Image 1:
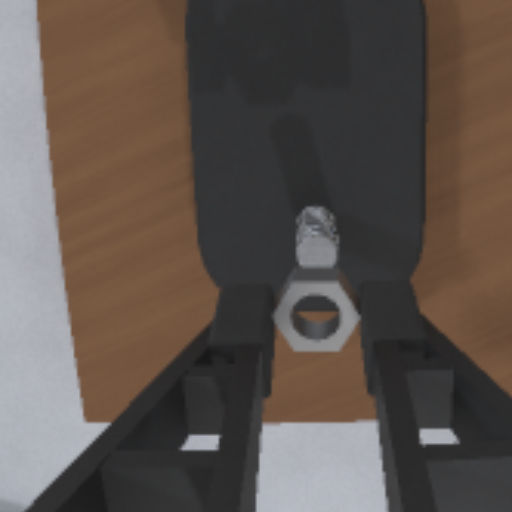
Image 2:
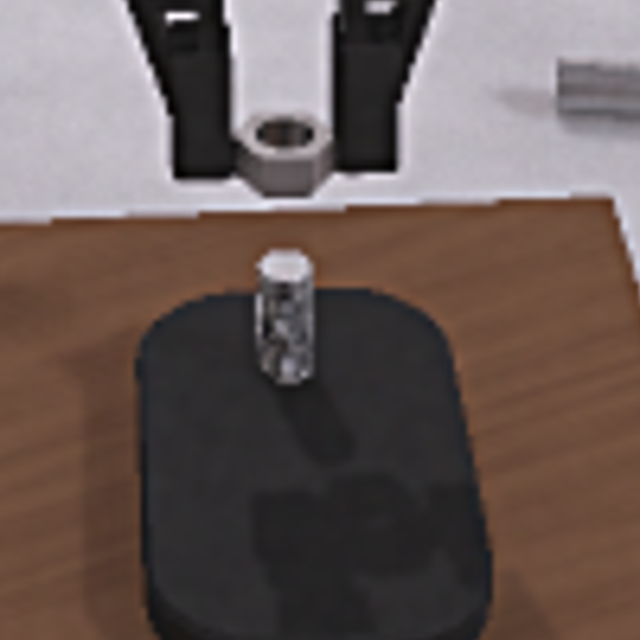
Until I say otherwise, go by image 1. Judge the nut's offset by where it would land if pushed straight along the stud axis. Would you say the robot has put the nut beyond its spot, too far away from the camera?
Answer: Yes
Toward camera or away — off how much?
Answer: 2.3 mm away from the camera.
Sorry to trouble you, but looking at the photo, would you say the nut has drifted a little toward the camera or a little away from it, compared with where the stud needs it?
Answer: away
